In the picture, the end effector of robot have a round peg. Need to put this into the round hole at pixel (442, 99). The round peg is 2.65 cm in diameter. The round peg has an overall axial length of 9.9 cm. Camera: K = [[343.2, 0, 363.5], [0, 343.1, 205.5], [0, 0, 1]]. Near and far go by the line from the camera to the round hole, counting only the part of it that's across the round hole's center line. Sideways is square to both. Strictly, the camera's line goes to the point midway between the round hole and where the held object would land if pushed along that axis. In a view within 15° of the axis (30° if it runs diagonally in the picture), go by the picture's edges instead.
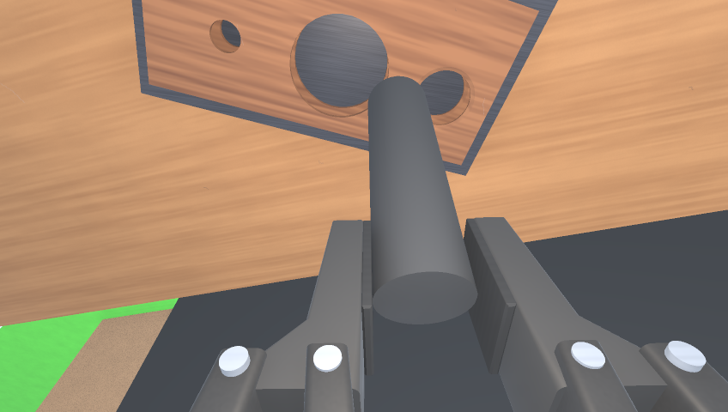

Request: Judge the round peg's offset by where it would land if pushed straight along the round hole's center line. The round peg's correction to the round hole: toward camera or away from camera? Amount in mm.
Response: Away from camera, 17.6 mm.
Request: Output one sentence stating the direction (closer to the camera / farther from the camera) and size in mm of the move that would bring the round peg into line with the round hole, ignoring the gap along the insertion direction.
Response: Move it 17.6 mm farther from the camera.
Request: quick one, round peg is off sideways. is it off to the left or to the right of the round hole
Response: to the left
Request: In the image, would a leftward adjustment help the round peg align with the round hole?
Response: No
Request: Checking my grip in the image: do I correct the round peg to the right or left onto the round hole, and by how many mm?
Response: Right, 21.1 mm
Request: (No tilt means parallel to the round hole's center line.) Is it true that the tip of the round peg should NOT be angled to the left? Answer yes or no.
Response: no
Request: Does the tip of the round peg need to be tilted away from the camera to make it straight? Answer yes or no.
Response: yes
